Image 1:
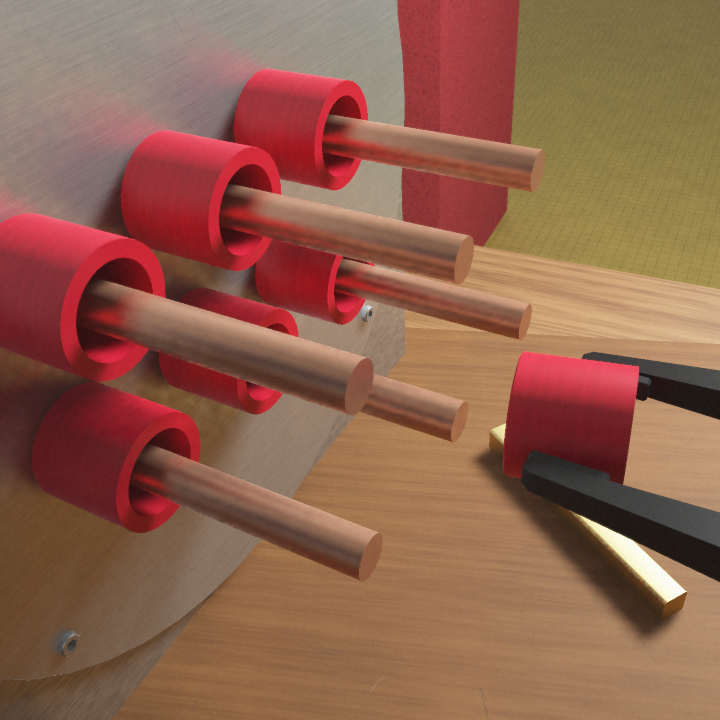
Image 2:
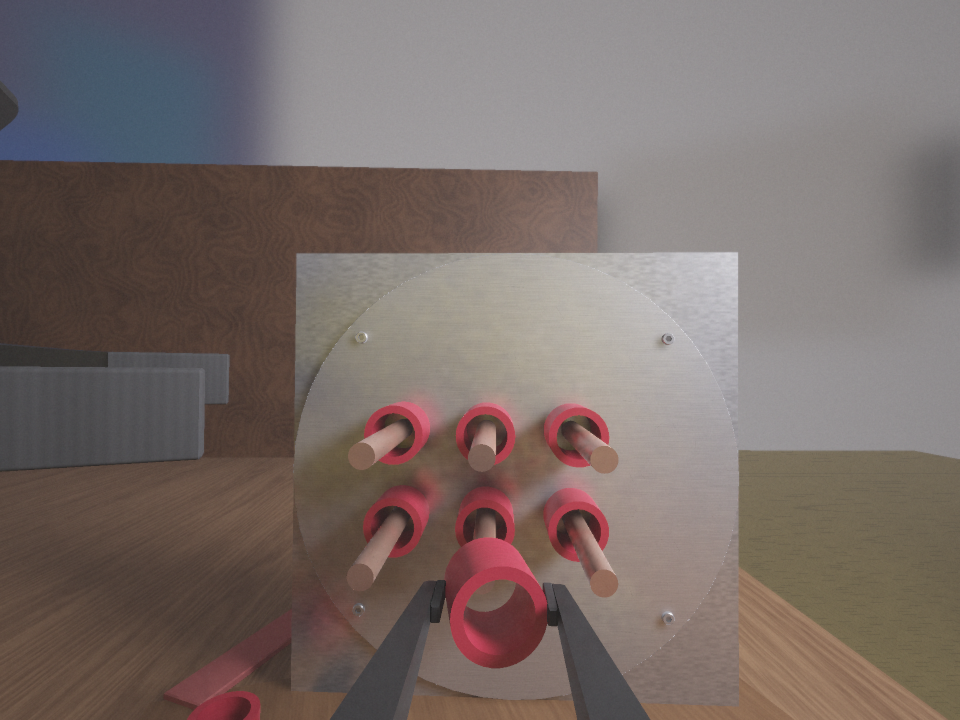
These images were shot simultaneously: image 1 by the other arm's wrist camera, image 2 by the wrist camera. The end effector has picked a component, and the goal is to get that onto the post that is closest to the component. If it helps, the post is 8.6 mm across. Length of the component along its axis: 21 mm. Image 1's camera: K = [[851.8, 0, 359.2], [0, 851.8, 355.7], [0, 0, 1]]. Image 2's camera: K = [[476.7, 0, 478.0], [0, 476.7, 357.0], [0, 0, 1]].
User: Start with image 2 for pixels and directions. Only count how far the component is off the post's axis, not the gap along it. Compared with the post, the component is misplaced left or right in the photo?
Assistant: Right

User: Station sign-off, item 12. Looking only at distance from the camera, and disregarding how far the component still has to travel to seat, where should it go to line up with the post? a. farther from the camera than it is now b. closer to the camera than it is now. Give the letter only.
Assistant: a

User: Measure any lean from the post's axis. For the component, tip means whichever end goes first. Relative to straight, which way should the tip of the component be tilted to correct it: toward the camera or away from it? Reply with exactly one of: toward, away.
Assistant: toward

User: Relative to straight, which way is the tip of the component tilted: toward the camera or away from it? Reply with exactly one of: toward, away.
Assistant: away

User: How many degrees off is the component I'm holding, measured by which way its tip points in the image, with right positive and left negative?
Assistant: -10.3°

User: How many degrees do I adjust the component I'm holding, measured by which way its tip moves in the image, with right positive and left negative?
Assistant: 10.3°

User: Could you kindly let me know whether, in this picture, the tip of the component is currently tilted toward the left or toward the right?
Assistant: The tip is tilted toward the left.
